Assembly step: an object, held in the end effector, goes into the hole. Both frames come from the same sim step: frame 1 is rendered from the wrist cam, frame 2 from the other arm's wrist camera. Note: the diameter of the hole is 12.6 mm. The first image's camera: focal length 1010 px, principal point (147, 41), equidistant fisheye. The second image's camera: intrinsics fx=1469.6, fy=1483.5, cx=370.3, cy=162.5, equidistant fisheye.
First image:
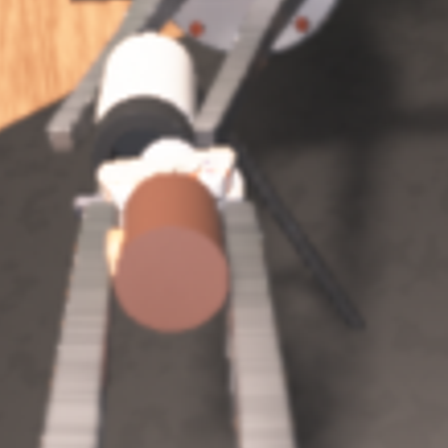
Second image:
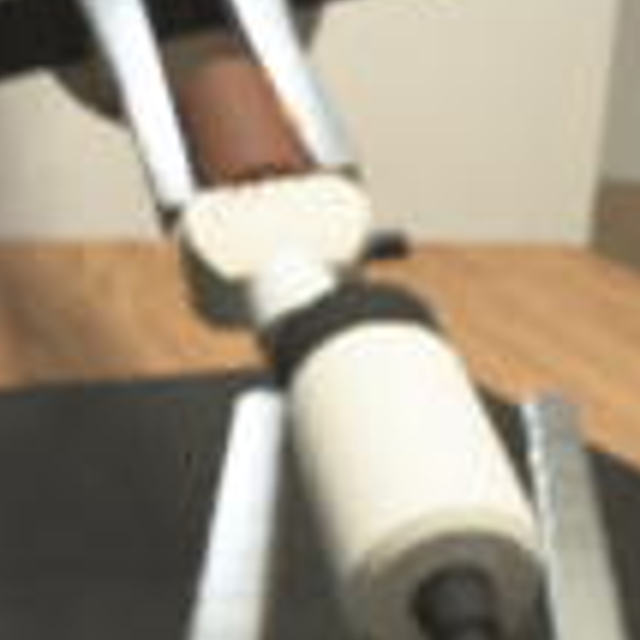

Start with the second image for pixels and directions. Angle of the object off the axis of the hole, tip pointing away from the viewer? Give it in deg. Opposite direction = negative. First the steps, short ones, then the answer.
Tip at (304, 338)
50 mm back along its center line: (228, 107)
If it were straight, that would be at (244, 157)
The difference has a component of 54.4 px toward the viewer
At about 6.2 px/mm, that's 54.4 / 6.2 = 8.8 mm
Its rear end leans asin(8.8 / 50) = 10° that way, so its tip points away from the viewer
So: 10

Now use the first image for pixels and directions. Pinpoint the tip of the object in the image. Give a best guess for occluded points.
(171, 170)

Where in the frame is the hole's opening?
(143, 159)

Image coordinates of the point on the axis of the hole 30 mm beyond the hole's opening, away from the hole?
(135, 242)

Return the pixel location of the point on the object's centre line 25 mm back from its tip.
(171, 217)

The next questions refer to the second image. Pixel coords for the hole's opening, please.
(357, 352)

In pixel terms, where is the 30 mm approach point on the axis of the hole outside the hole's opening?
(310, 230)

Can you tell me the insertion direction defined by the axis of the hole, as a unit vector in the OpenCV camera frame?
[0.22, 0.43, -0.88]

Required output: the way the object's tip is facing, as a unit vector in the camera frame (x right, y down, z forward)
[0.25, 0.57, -0.78]

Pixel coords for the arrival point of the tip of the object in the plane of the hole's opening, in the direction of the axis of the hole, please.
(311, 361)

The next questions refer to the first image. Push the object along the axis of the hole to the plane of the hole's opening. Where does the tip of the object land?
(171, 157)

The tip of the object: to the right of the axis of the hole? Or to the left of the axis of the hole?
right

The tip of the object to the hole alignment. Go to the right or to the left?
left
